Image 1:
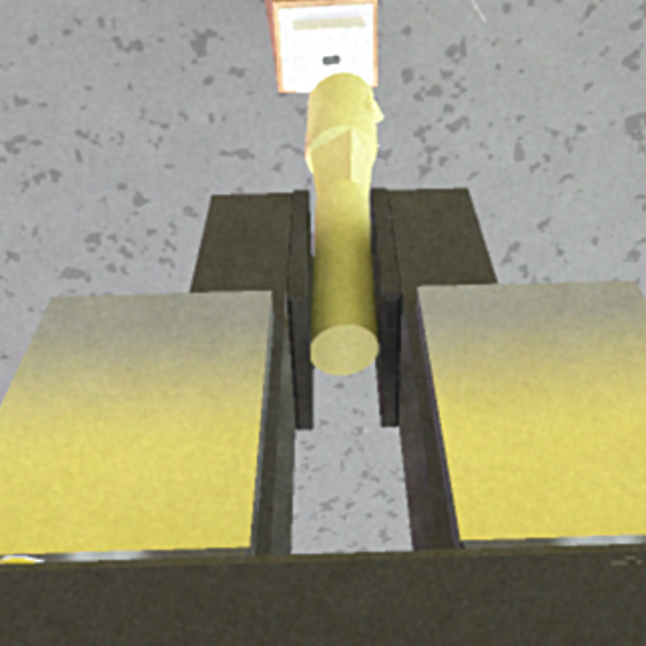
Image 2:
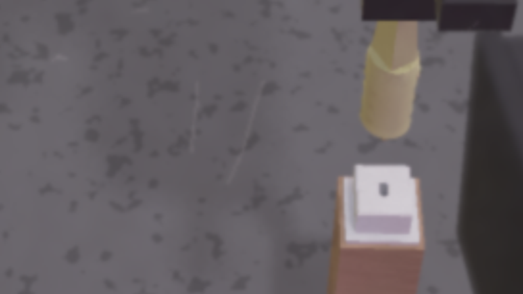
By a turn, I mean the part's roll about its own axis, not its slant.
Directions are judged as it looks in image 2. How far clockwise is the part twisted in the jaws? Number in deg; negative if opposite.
-30
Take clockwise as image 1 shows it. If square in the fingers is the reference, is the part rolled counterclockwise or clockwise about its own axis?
Counterclockwise
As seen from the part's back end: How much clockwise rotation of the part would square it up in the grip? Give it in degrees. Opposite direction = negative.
+30
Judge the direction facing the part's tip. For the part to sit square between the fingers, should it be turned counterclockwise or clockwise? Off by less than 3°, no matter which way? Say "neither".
Counterclockwise
